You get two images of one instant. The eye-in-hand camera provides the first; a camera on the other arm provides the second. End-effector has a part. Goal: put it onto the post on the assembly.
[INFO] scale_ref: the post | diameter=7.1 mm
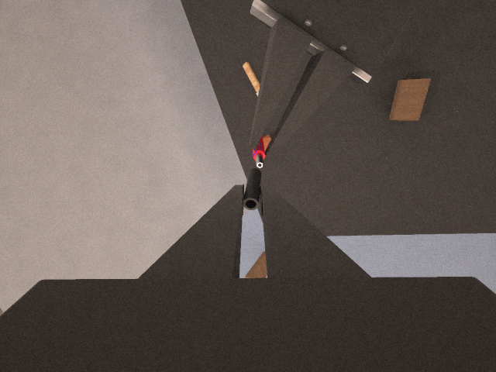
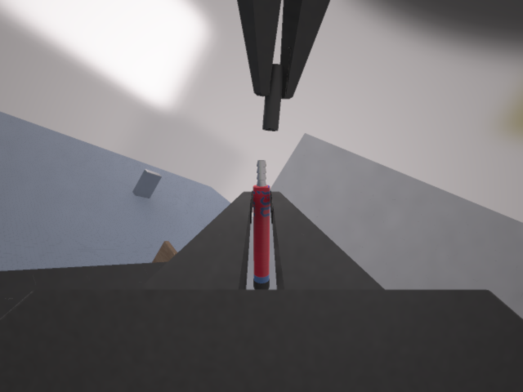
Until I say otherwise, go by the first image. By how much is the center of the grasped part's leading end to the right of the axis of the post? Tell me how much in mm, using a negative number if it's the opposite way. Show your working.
Leading end at (255, 173), post at (259, 165)
Gap along the axis ≈ 20.3 mm
Pushed straight on, it lands at (254, 162)
Its miss has a component of 5.1 px to the left
Scale that way ≈ 1.08 px/mm
Offset = 5.1 / 1.08 = 4.7 mm
Answer: -4.7
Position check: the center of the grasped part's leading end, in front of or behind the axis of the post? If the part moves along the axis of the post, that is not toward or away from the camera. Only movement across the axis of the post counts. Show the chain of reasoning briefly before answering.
The first image: leading end at (255, 173), post at (259, 165)
The second image: leading end at (270, 130), post at (261, 160)
Let g be the gap along the axis, d the offset away from the first image's camera, and s the offset to the right in the first image
s ≈ -4.7 mm
In the first image it looks 6.8 mm out along the axis: 0.49 g + 0.87 d + 0.02 s = 6.8
In the second image it looks 20.2 mm out along the axis: 1.0 g + 0.04 d - 0.02 s = 20.2
Solving: g = 20.2 mm, d = -3.5 mm
Answer: in front
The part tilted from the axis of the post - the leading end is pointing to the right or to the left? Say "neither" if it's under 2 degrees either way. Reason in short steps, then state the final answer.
Leading end at (255, 173)
30 mm back along its center line: (252, 195)
If it were straight, that would be at (255, 195)
The difference has a component of 3.9 px to the left
At about 1.39 px/mm, that's 3.9 / 1.39 = 2.8 mm
Its rear end leans asin(2.8 / 30) = 5° that way, so its leading end points to the right
Answer: right
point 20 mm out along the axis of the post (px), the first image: (260, 176)
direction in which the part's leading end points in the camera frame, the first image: [0.10, -0.58, 0.81]
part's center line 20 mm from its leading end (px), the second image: (272, 98)
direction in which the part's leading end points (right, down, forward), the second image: [-0.08, 0.98, 0.16]
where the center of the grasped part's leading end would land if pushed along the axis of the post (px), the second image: (269, 160)
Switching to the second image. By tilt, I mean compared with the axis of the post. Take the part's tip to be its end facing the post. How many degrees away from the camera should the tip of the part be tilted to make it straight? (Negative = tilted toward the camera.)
3°
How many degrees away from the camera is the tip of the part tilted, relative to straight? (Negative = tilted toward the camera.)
-3°
